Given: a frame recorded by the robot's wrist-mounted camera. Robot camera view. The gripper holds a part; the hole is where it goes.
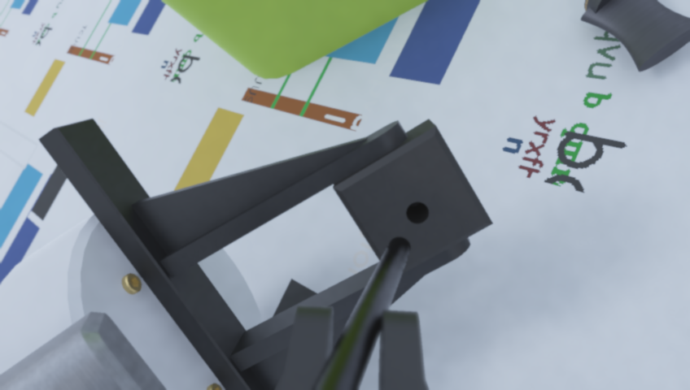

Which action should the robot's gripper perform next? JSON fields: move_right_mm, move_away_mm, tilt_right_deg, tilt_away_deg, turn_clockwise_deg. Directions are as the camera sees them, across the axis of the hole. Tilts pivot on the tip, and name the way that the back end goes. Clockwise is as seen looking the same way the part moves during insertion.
{"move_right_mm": 4.9, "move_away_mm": -0.1, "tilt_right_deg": 10, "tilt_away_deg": 5, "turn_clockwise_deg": 0}
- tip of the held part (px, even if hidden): (400, 246)
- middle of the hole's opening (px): (417, 212)
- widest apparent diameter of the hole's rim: 23 px
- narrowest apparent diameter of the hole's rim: 22 px
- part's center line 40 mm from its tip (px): (351, 353)
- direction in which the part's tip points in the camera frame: [0.23, -0.20, 0.95]
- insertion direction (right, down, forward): [0.05, -0.24, 0.97]
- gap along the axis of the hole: 17.9 mm
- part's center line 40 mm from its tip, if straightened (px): (420, 372)
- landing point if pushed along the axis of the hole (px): (395, 218)
